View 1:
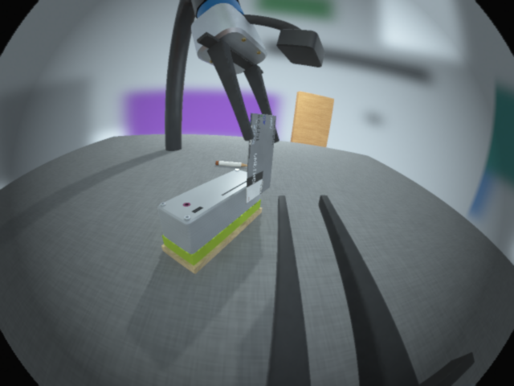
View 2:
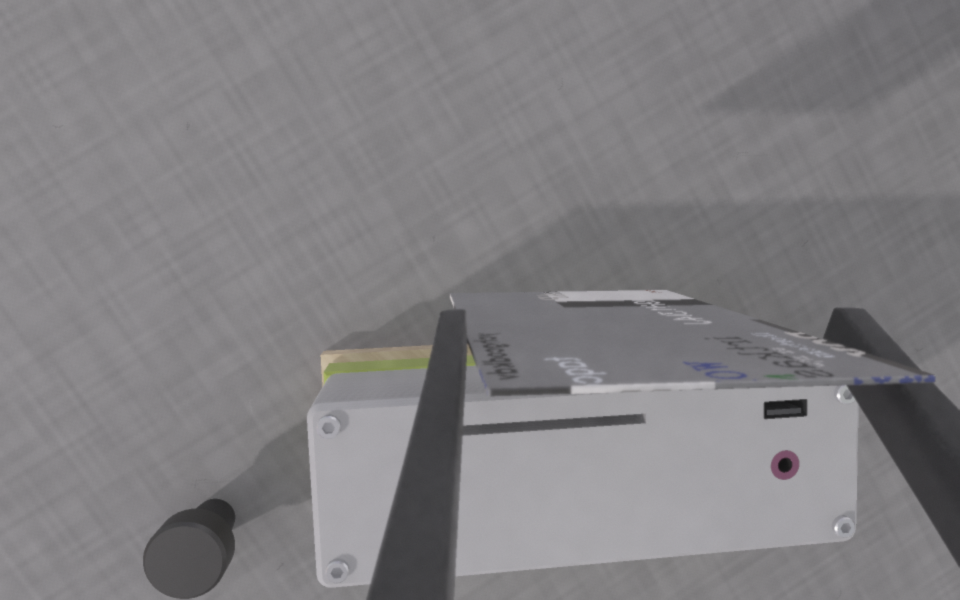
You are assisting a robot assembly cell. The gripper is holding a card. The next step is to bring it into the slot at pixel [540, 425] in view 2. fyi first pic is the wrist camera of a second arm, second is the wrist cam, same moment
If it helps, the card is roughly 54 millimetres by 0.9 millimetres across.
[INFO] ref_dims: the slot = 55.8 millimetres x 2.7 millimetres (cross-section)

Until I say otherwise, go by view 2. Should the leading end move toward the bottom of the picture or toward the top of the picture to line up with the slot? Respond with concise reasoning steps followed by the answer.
Leading end at (559, 293), slot at (540, 425)
Gap along the axis ≈ 2.6 mm
Pushed straight in, it lands at (556, 292)
Its miss has a component of 132.8 px toward the top of the picture
Scale that way ≈ 3.91 px/mm
Offset = 132.8 / 3.91 = 34.0 mm
So: down

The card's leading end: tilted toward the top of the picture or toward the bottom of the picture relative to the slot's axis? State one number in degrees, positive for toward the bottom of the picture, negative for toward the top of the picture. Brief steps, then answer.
Leading end at (559, 293)
50 mm back along its center line: (622, 329)
If it were straight, that would be at (626, 316)
The difference has a component of 12.9 px toward the bottom of the picture
At about 5.83 px/mm, that's 12.9 / 5.83 = 2.2 mm
Its back end leans asin(2.2 / 50) = 3° that way, so its leading end points toward the top of the picture
So: -3

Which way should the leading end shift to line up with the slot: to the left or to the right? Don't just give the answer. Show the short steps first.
Leading end at (559, 293), slot at (540, 425)
Gap along the axis ≈ 2.6 mm
Pushed straight in, it lands at (556, 292)
Its miss has a component of 15.1 px to the right
Scale that way ≈ 3.89 px/mm
Offset = 15.1 / 3.89 = 3.9 mm
So: left

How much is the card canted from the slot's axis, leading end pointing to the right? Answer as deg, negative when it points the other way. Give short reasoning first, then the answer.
Leading end at (559, 293)
50 mm back along its center line: (622, 329)
If it were straight, that would be at (626, 316)
The difference has a component of 3.6 px to the left
At about 5.69 px/mm, that's 3.6 / 5.69 = 0.6 mm
Its back end leans asin(0.6 / 50) = 1° that way, so its leading end points to the right
So: 1

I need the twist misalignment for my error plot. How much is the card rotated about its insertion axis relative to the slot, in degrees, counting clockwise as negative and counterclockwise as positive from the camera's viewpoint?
-2°

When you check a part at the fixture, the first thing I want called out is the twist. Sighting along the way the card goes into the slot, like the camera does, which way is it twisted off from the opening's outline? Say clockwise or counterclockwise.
clockwise
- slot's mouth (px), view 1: (236, 187)
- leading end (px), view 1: (259, 194)
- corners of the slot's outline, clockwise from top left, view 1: (220, 195), (246, 180), (248, 180), (222, 195)
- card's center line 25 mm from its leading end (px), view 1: (260, 173)
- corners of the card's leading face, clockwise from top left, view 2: (455, 293), (659, 289), (659, 293), (455, 296)
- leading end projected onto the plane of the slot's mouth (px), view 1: (258, 196)

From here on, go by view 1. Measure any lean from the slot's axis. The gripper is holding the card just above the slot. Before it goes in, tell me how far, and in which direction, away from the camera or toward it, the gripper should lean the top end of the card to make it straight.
2 degrees, toward the camera
